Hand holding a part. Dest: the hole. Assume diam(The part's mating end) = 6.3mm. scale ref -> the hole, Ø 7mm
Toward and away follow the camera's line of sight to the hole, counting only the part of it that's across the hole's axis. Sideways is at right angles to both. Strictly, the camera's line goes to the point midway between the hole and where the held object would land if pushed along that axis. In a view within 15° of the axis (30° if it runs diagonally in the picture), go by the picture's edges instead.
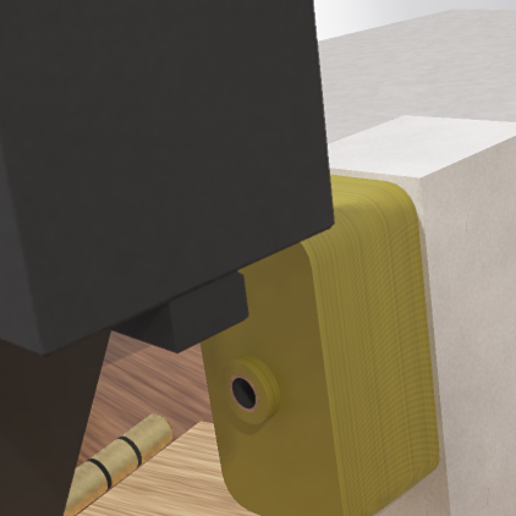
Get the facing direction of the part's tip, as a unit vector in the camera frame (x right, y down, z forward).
[0.61, -0.41, 0.68]
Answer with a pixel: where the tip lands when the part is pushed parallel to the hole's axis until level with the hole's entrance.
(257, 374)
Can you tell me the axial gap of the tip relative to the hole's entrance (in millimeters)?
25.0 mm
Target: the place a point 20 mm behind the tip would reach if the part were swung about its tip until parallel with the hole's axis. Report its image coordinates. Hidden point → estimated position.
(76, 474)
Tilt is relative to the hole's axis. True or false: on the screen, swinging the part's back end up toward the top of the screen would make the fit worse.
False
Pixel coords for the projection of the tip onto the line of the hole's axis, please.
(150, 445)
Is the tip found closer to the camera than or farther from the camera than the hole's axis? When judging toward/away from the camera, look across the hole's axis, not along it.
Closer
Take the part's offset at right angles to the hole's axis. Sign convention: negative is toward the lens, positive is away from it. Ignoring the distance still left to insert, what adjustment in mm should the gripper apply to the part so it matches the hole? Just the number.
7.3
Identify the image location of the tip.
(163, 426)
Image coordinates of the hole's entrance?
(244, 393)
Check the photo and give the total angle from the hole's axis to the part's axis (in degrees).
6.8°
